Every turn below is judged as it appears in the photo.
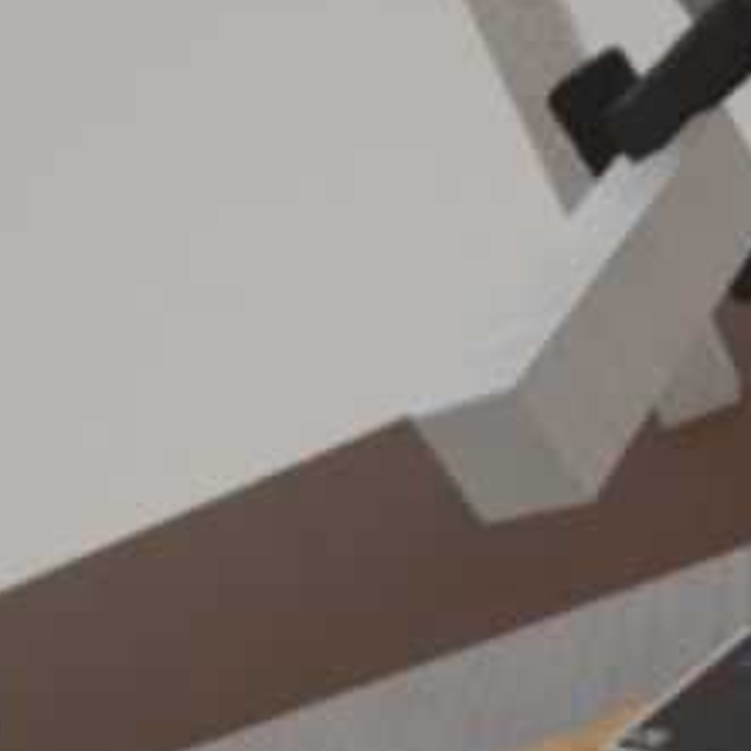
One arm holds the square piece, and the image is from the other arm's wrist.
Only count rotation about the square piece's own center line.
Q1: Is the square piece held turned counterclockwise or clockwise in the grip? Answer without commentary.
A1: clockwise
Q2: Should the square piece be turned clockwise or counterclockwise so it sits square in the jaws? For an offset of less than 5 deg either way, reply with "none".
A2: counterclockwise
